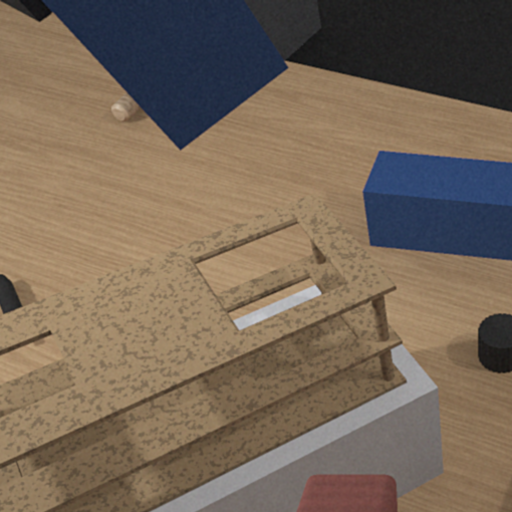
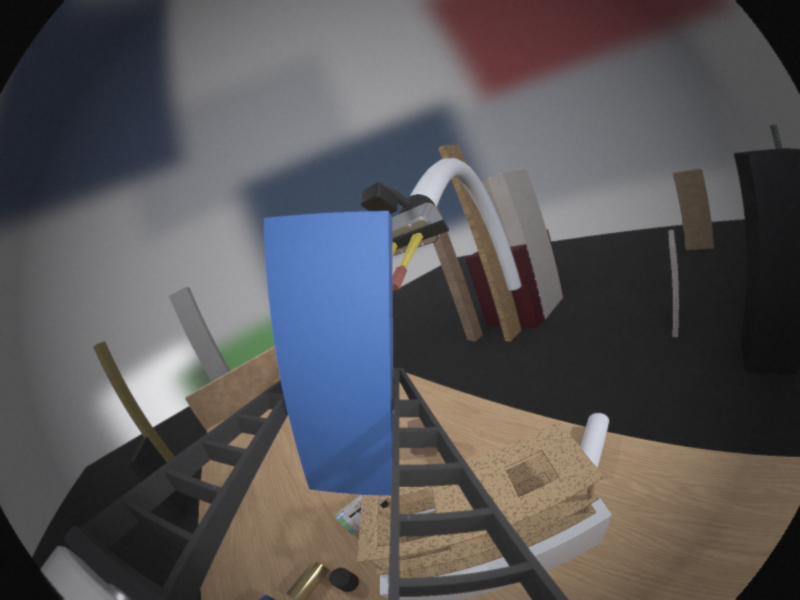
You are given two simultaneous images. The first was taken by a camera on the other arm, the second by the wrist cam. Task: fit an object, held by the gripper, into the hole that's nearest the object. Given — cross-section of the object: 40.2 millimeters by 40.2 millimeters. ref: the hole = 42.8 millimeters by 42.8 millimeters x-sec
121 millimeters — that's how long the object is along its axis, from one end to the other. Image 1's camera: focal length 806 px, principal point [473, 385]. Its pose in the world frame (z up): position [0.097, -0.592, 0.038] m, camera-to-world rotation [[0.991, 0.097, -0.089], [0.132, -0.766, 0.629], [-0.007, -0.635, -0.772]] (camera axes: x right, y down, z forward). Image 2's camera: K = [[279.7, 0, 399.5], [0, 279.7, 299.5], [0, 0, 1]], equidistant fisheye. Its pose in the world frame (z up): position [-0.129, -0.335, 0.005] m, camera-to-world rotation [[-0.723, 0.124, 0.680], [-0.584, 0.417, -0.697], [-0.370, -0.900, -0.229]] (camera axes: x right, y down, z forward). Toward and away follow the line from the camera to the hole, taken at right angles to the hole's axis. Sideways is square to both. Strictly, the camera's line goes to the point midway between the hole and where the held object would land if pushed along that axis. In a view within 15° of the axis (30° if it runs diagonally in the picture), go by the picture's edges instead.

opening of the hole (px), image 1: [269, 270]
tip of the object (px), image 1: [210, 77]
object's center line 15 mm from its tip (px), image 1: [180, 39]
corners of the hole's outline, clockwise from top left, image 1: [193, 260], [296, 219], [348, 281], [239, 328]
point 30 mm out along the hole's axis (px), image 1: [252, 205]
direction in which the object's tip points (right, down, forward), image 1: [0.32, 0.43, 0.84]
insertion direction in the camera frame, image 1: [0.01, 0.64, 0.77]
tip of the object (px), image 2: [355, 464]
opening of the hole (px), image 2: [404, 516]
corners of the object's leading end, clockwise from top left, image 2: [326, 438], [394, 441], [392, 495], [309, 489]
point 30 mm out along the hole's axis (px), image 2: [387, 494]
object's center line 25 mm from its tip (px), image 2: [350, 430]
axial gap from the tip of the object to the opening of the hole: 72.3 mm
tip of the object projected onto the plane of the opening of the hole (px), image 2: [404, 526]
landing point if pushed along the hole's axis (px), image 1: [260, 256]
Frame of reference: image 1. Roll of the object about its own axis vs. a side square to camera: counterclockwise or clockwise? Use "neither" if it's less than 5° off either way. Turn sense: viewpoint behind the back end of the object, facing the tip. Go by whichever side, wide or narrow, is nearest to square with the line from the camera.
neither
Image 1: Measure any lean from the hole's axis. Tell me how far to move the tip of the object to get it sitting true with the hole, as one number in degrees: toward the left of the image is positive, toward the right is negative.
21.1°
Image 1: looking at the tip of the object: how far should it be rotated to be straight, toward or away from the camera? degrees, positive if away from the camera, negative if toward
-5.4°
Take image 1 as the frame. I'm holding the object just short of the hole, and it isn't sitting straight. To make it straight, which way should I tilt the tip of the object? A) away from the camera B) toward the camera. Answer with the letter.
B
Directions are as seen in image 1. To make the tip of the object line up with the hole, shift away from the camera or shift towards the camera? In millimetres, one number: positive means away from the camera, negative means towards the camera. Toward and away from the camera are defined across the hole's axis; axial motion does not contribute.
-9.0
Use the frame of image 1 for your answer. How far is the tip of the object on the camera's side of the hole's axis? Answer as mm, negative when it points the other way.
-9.0
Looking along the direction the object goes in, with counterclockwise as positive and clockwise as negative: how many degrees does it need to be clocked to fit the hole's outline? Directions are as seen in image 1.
2.2°
